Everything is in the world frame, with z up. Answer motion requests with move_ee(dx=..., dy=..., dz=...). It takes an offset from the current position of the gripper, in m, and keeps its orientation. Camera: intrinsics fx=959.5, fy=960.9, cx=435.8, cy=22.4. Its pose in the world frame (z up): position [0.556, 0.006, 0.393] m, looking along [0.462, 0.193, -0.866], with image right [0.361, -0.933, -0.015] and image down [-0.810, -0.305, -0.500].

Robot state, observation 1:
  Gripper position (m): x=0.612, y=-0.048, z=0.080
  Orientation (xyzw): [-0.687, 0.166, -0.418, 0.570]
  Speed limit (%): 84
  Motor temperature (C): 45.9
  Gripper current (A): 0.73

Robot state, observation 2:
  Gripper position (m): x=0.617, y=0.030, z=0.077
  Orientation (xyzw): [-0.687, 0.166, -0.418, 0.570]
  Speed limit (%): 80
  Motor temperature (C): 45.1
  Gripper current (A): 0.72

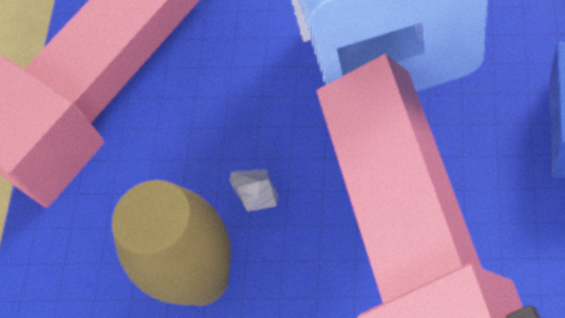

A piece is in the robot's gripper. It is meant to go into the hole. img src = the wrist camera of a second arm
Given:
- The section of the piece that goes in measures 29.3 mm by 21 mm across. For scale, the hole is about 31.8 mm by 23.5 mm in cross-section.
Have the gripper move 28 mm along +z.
move_ee(dx=0.000, dy=0.000, dz=0.028)

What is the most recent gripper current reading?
0.72 A

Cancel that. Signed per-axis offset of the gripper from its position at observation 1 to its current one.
x=0.005, y=0.078, z=-0.003

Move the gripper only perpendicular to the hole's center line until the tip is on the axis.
move_ee(dx=0.006, dy=-0.007, dz=0.013)
